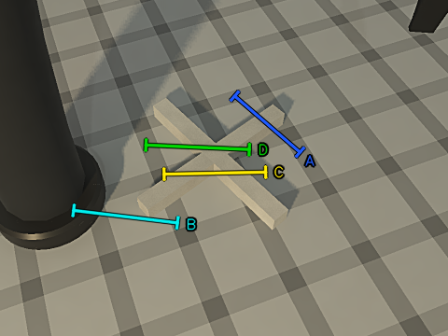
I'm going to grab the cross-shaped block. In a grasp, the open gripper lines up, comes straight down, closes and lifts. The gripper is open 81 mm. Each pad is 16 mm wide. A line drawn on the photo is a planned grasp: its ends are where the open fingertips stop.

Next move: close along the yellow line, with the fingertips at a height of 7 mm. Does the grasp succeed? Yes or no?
Yes
